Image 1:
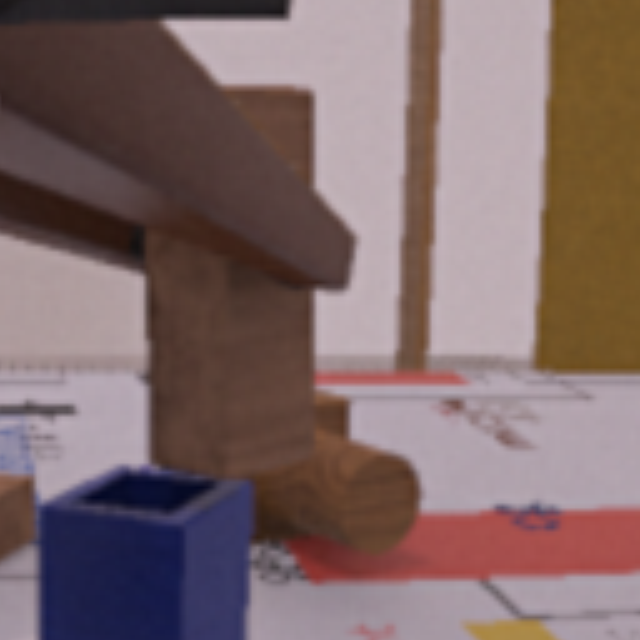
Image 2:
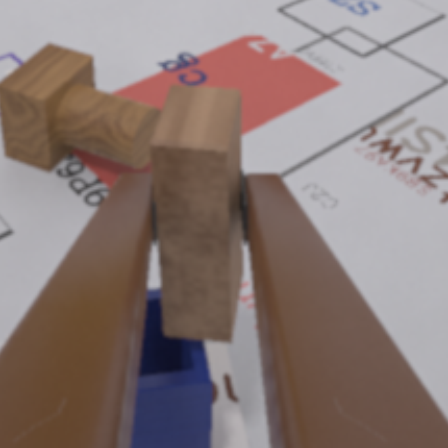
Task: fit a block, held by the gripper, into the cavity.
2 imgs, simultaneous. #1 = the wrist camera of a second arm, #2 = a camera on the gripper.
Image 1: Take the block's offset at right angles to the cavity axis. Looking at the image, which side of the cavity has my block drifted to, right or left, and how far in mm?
Right, 11.7 mm
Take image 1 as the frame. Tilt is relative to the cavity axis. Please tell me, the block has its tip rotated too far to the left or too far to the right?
Too far to the right.
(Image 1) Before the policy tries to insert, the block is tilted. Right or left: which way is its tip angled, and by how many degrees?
Right, 1.9 degrees
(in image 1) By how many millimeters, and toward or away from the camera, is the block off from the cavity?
2.9 mm toward the camera.
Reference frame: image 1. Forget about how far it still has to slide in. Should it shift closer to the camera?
No
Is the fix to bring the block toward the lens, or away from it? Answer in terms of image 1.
Away from the lens, 2.9 mm.
